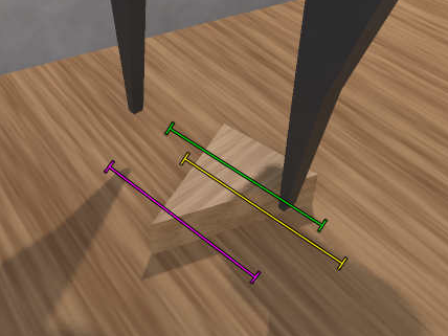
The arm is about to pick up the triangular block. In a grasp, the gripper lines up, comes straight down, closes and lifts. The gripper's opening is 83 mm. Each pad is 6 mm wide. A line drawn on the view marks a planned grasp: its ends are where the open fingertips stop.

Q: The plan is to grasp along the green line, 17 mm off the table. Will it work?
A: No
